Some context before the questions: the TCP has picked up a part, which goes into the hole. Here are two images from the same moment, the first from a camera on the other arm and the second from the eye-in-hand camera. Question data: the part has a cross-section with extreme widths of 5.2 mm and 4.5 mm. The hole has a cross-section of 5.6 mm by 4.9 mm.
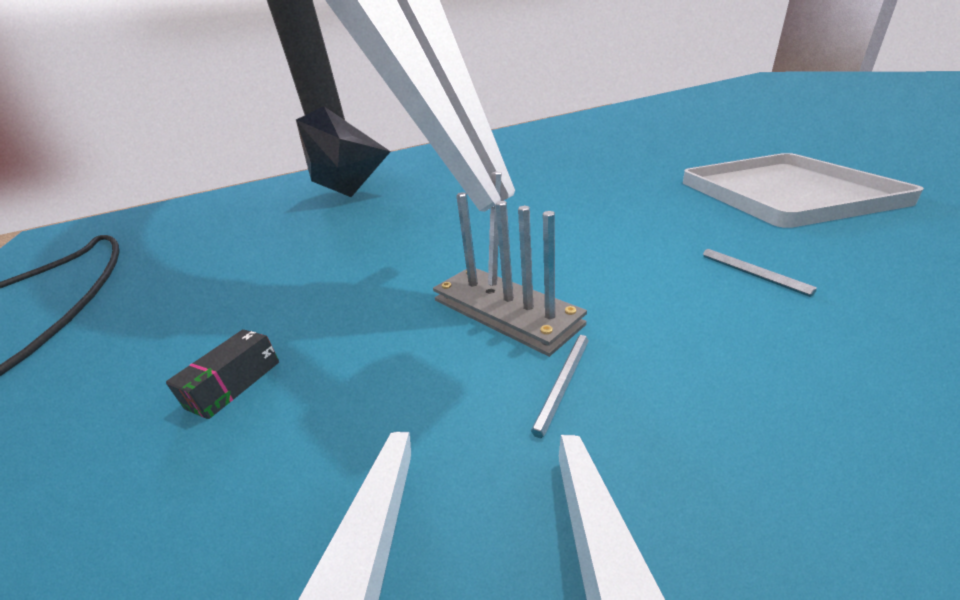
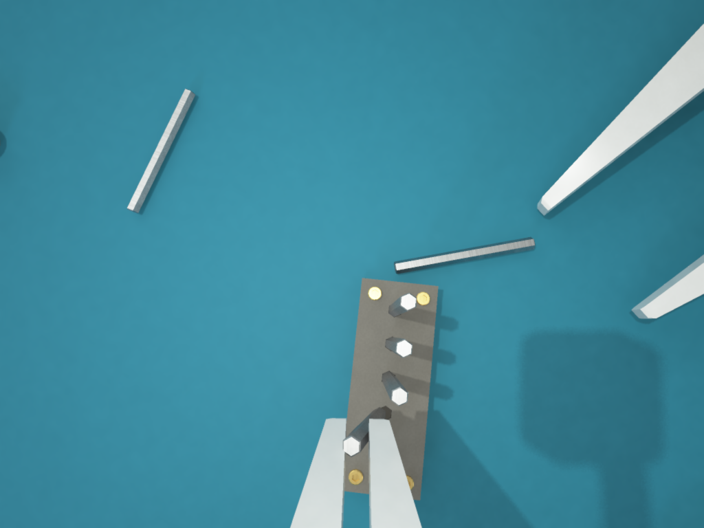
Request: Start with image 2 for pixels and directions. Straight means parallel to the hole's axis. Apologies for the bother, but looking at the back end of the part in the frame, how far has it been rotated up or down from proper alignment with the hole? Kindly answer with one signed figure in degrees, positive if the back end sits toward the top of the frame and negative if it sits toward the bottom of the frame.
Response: +2°
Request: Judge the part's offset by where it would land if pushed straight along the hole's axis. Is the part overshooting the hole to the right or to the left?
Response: left
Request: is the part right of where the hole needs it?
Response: no
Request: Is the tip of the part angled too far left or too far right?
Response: Too far right
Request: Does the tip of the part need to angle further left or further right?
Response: Further left
